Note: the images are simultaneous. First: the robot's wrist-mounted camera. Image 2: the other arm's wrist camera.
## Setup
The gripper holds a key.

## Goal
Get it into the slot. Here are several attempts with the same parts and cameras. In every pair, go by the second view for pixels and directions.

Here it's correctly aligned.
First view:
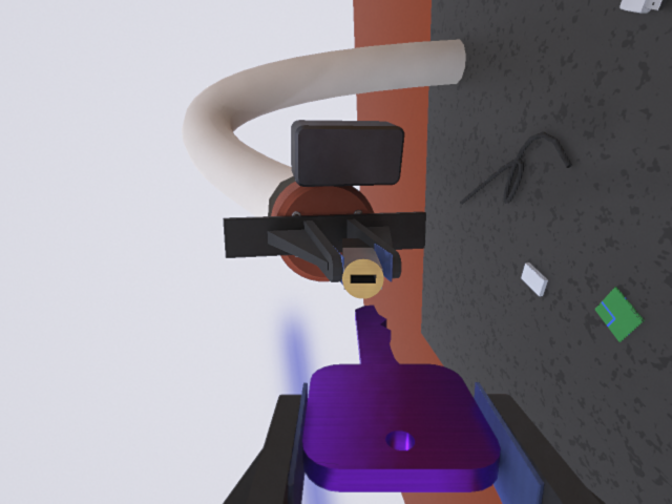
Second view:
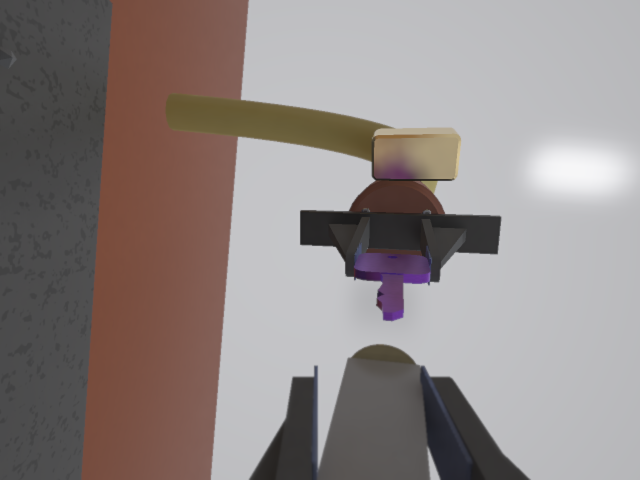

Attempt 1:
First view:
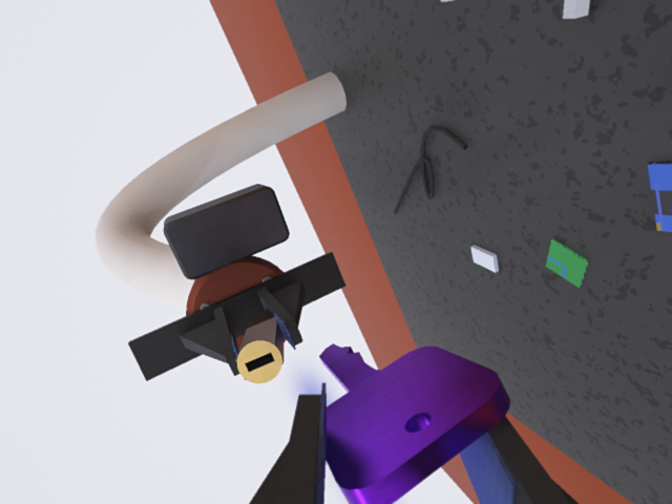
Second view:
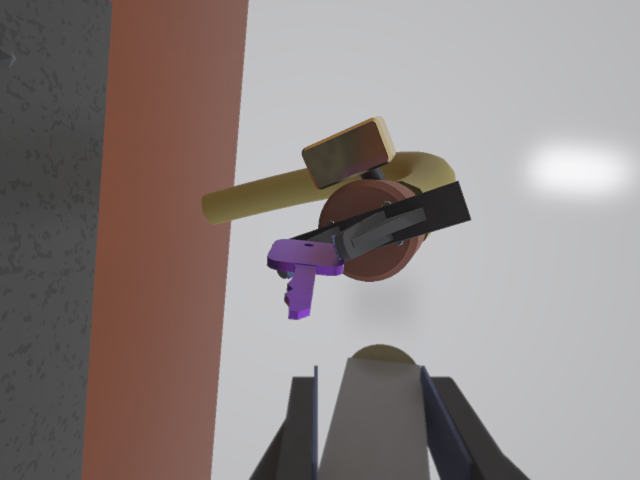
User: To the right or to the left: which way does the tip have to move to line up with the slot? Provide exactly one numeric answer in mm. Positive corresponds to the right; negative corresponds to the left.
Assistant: 22.6

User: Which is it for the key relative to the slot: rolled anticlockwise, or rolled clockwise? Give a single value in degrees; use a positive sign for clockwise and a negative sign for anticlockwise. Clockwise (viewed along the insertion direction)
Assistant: -6
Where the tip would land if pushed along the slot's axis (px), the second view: (265, 356)
